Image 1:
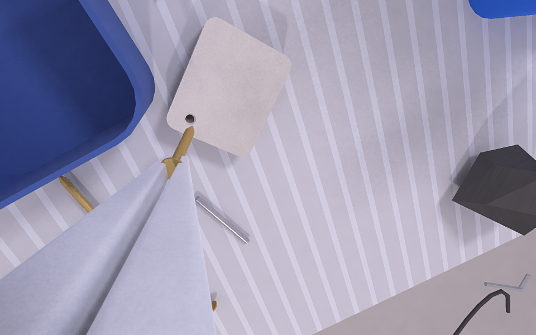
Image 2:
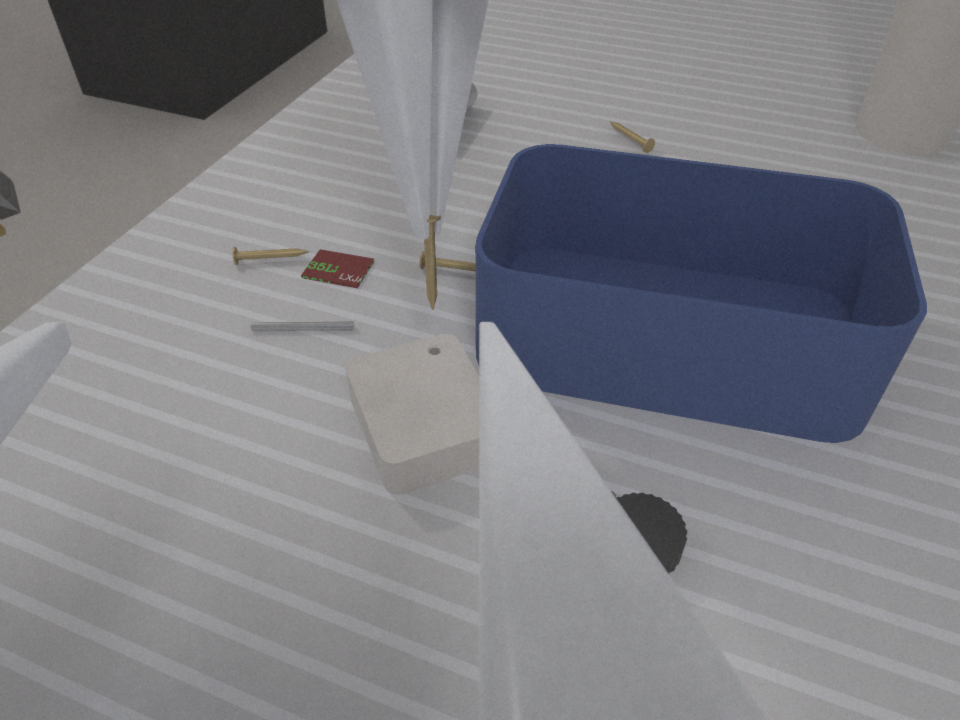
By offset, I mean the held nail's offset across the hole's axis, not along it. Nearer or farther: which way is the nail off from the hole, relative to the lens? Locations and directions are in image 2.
Nearer
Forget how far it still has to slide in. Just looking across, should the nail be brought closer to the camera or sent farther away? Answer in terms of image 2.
farther away
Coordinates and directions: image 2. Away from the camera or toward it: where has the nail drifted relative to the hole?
Toward it
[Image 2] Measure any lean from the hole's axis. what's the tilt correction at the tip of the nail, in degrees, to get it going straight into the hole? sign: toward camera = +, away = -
-18°
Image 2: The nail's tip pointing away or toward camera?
toward
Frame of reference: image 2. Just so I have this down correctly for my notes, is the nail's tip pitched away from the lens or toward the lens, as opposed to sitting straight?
Toward
